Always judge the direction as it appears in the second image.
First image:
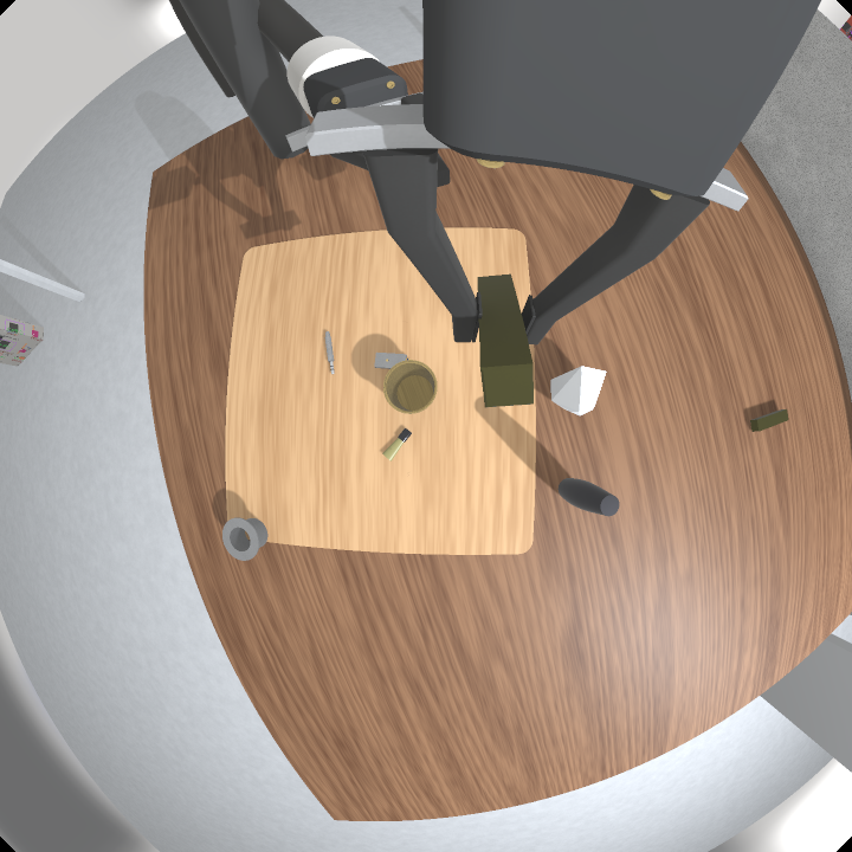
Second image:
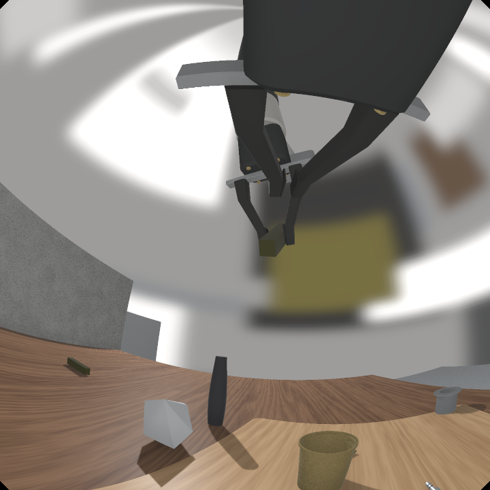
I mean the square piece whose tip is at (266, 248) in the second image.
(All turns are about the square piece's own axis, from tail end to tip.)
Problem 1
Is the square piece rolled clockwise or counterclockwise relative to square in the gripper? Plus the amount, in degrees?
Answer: clockwise, 11.0°
